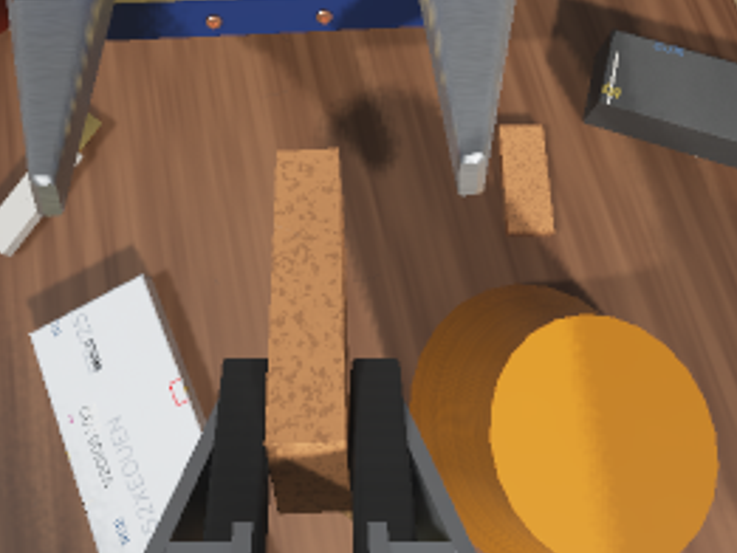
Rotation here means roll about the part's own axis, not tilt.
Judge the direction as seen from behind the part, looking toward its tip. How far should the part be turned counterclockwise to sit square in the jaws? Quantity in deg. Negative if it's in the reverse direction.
-4
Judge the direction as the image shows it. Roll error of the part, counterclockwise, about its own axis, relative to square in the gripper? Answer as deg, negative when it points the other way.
4
